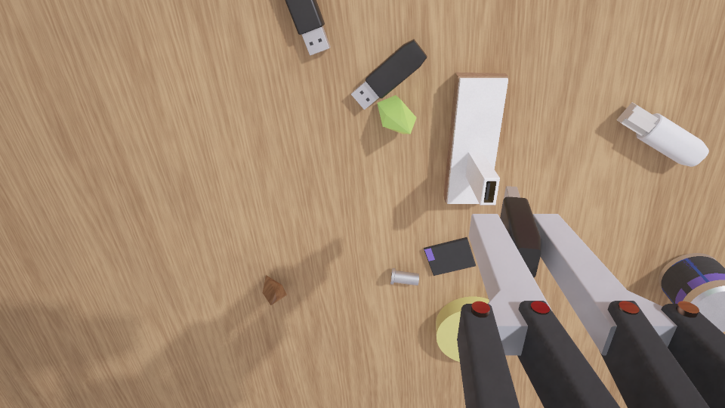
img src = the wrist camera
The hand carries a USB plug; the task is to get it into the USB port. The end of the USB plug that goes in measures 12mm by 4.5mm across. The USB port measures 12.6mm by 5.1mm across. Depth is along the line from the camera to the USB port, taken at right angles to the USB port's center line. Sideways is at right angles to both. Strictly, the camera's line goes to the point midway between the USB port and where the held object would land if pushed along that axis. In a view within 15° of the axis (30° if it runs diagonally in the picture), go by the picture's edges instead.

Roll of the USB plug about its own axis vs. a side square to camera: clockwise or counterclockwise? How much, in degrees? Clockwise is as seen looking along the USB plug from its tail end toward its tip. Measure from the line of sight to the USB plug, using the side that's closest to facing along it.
Clockwise, 21 degrees
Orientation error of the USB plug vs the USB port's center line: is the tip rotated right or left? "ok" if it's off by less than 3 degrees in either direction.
Right
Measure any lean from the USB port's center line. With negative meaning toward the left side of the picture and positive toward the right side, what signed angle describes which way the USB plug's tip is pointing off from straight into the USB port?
+8°
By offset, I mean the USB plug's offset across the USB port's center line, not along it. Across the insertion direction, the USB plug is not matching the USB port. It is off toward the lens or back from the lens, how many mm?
Toward the lens, 16 mm.
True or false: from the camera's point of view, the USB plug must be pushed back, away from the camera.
True
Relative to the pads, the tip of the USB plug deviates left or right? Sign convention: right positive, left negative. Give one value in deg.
+10
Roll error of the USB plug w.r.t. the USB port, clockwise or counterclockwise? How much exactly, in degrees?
0 degrees
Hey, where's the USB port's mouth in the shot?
[490, 192]
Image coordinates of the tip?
[509, 199]
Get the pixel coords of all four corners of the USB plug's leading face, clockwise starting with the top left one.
[505, 185], [517, 186], [512, 212], [501, 211]
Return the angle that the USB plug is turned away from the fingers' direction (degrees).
10 degrees
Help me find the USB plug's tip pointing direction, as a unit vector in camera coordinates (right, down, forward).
[0.17, -0.47, 0.87]
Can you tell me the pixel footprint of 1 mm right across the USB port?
2.0
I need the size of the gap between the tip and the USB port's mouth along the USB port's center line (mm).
39 mm
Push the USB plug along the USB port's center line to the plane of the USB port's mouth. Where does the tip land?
[485, 162]
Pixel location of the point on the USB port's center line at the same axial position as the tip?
[513, 232]
